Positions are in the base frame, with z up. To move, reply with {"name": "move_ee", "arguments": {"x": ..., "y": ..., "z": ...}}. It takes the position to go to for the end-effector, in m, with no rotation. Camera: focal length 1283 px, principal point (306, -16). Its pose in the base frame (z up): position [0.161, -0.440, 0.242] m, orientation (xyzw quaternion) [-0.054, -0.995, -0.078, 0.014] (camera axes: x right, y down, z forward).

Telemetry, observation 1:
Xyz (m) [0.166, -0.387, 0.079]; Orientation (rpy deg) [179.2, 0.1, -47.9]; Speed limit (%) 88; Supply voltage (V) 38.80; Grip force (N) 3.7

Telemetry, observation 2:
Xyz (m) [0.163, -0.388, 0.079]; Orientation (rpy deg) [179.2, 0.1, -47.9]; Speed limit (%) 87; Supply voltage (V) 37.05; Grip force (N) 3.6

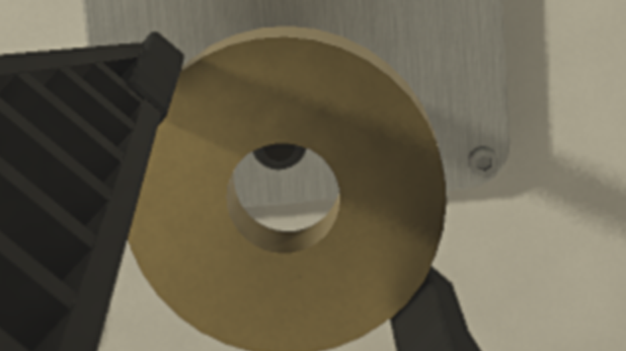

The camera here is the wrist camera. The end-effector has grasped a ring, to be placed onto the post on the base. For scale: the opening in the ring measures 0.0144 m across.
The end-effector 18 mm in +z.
{"name": "move_ee", "arguments": {"x": 0.163, "y": -0.388, "z": 0.097}}
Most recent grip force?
3.6 N
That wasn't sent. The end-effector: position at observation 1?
[0.166, -0.387, 0.079]
